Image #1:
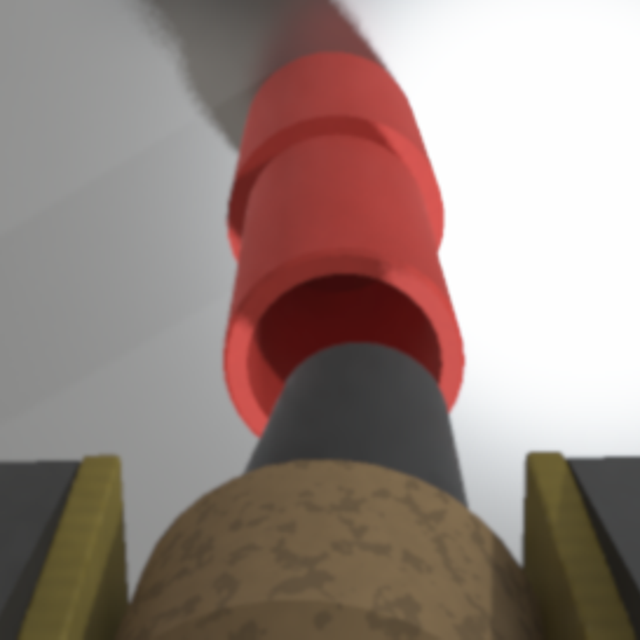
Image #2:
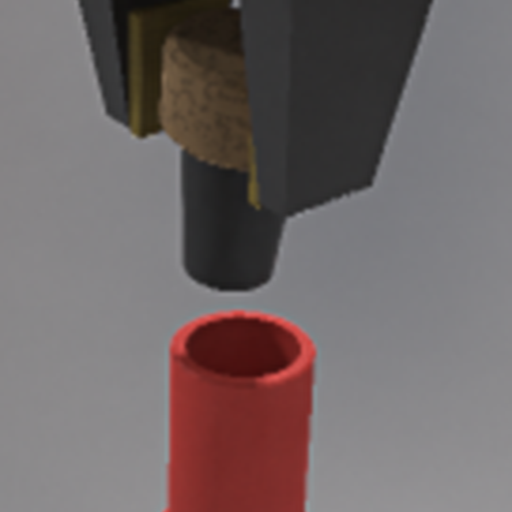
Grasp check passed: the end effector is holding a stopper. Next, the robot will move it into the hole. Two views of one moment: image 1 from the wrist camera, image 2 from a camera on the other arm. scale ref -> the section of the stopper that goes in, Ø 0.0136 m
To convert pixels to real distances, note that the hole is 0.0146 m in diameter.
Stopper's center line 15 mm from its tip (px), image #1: (344, 574)
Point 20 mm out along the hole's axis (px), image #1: (353, 529)
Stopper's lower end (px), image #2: (228, 265)
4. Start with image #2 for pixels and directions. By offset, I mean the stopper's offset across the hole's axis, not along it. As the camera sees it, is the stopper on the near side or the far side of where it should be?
the near side
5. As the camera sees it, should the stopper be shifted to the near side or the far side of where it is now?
the far side
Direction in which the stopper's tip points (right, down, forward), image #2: [-0.18, 0.77, 0.61]
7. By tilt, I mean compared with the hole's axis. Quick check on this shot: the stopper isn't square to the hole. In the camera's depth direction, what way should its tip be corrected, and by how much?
Toward the camera, 5°
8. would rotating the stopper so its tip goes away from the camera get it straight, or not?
no
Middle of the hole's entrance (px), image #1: (344, 364)
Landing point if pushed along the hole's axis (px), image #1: (355, 337)
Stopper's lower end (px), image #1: (362, 423)
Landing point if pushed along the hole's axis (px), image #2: (225, 348)
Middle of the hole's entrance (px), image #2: (243, 346)
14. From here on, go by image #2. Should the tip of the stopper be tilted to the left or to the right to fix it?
The tip should be tilted to the right.
